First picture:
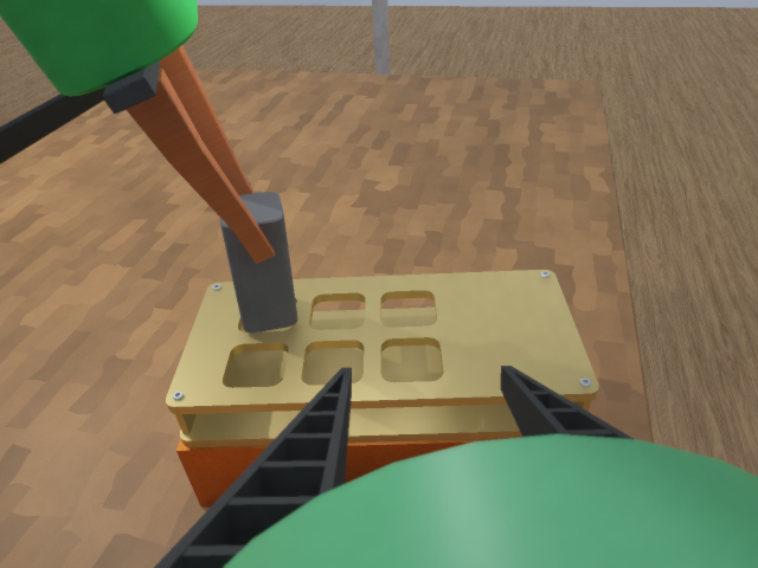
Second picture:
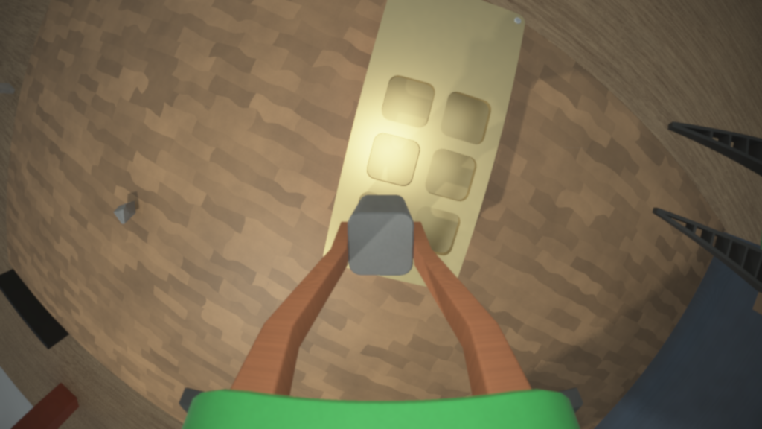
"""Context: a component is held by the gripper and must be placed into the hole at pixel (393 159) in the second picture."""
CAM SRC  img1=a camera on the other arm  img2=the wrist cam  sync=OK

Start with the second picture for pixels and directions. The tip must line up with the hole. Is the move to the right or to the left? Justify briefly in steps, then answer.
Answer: Tip at (382, 217), hole at (393, 159)
Gap along the axis ≈ 2.0 mm
Pushed straight in, it lands at (382, 216)
Its miss has a component of 10.8 px to the left
Scale that way ≈ 1.69 px/mm
Offset = 10.8 / 1.69 = 6.4 mm
=> right
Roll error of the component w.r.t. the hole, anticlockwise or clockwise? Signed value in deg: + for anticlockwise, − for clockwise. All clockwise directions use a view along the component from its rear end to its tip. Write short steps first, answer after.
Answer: Across its tip, its midline runs from (360, 217) to (403, 217)
Matched to the hole, that would run from (361, 211) to (403, 222)
So it's rolled about 14° anticlockwise
=> +14
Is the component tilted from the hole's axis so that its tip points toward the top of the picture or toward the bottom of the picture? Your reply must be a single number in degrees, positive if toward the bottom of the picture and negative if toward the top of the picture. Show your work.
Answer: Tip at (382, 217)
50 mm back along its center line: (381, 238)
If it were straight, that would be at (380, 242)
The difference has a component of 3.8 px toward the top of the picture
At about 2.15 px/mm, that's 3.8 / 2.15 = 1.8 mm
Its rear end leans asin(1.8 / 50) = 2° that way, so its tip points toward the bottom of the picture
=> +2
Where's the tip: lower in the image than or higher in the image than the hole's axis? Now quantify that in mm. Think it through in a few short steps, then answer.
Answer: Tip at (382, 217), hole at (393, 159)
Gap along the axis ≈ 2.0 mm
Pushed straight in, it lands at (382, 216)
Its miss has a component of 56.9 px toward the bottom of the picture
Scale that way ≈ 1.67 px/mm
Offset = 56.9 / 1.67 = 34.1 mm
=> lower, 34.1 mm
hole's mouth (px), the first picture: (337, 310)
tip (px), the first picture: (269, 313)
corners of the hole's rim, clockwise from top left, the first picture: (313, 294), (365, 292), (364, 328), (308, 330)
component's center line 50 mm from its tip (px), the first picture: (254, 229)
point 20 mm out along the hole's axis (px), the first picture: (334, 279)
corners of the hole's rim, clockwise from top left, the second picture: (376, 130), (422, 142), (410, 188), (364, 176)
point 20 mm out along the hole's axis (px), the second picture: (394, 161)
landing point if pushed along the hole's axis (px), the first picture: (269, 316)
